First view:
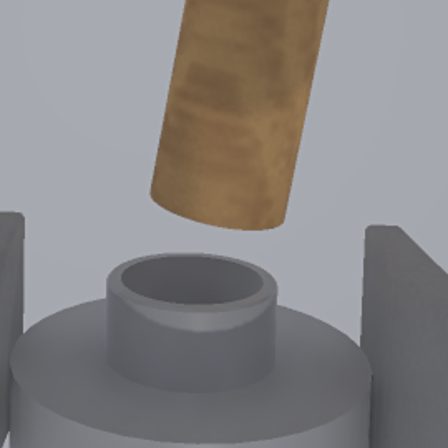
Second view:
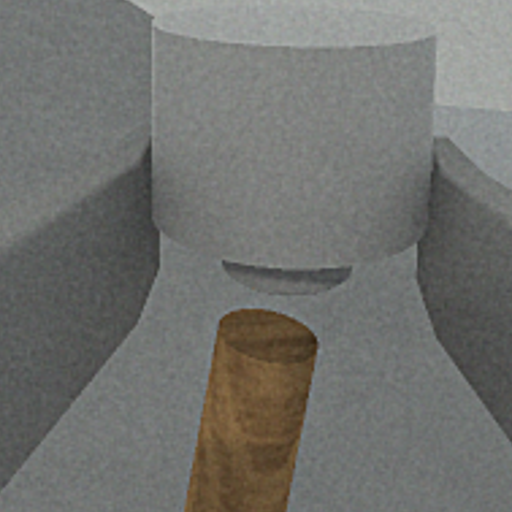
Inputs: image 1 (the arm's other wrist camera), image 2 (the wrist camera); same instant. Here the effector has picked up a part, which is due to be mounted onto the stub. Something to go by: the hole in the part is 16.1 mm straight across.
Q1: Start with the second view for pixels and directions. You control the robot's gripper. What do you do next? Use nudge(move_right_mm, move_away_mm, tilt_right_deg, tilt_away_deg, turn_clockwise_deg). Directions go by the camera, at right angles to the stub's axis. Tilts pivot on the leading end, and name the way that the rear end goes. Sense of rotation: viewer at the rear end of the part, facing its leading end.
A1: nudge(-0.8, -2.7, 9, 3, 0)
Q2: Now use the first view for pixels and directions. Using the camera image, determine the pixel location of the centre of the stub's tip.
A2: x=216, y=205
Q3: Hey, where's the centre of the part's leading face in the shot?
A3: x=191, y=278
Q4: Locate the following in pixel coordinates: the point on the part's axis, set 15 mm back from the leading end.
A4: x=188, y=406
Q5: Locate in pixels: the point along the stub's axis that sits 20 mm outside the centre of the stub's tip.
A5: x=183, y=375
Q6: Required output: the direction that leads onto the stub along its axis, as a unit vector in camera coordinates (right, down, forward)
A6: [0.18, -0.98, -0.13]
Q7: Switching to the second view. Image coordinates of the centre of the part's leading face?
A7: x=287, y=264
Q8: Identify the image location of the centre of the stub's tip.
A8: x=268, y=334
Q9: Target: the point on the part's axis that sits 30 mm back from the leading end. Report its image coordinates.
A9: x=292, y=66
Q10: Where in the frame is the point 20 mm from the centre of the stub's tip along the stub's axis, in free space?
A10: x=293, y=203
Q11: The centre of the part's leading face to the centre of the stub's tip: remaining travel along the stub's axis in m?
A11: 0.0098 m
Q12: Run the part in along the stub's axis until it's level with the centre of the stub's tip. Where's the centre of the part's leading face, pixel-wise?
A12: x=275, y=327
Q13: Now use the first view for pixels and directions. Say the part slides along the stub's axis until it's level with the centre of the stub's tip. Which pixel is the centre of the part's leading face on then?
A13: x=207, y=196
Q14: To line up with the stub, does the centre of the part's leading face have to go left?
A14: No
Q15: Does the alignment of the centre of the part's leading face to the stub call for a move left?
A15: No
